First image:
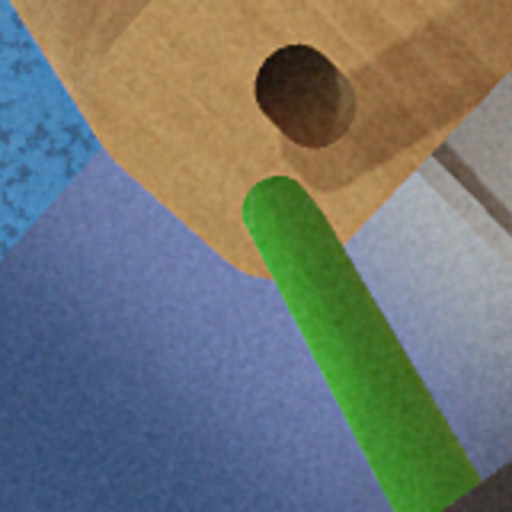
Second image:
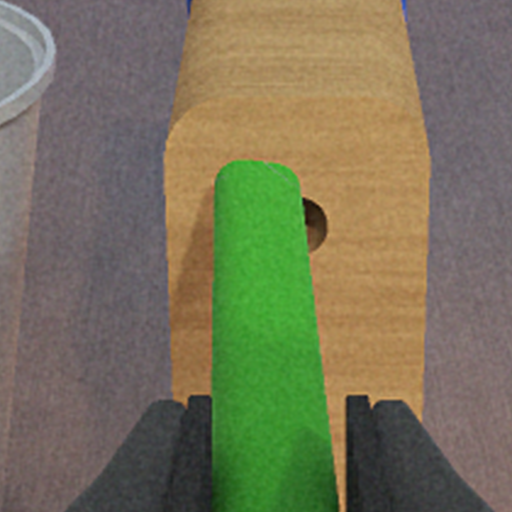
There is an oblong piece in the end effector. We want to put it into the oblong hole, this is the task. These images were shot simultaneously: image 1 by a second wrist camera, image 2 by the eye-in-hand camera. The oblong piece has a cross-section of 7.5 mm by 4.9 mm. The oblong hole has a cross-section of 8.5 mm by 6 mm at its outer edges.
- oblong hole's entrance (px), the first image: (305, 96)
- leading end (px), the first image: (285, 220)
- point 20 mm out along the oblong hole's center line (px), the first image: (393, 195)
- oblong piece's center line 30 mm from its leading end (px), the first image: (390, 410)
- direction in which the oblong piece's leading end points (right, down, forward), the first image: [-0.22, -0.57, 0.79]
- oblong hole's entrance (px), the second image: (281, 226)
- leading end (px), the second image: (257, 187)
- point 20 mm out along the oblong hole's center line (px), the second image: (280, 328)
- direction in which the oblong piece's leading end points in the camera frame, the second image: [-0.04, -0.37, 0.93]
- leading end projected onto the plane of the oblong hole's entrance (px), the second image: (258, 156)
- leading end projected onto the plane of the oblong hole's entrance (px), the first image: (258, 185)
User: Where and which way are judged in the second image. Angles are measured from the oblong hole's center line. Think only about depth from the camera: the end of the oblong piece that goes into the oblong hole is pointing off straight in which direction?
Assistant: Away from the camera
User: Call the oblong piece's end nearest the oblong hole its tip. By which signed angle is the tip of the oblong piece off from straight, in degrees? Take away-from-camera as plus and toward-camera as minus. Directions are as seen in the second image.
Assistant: +3.4°
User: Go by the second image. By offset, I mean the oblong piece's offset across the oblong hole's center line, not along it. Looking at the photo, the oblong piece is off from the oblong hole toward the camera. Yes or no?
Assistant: Yes
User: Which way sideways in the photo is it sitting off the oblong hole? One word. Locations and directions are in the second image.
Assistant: left
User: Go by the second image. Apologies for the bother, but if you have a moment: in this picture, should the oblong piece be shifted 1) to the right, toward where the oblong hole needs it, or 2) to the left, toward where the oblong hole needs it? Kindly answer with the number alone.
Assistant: 1
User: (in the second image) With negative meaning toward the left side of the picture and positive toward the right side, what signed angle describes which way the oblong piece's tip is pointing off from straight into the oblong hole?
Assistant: -2.0°
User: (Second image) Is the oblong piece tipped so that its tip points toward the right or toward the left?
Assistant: Its tip points toward the left.
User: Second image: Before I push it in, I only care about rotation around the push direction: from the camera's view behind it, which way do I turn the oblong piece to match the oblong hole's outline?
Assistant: Counterclockwise
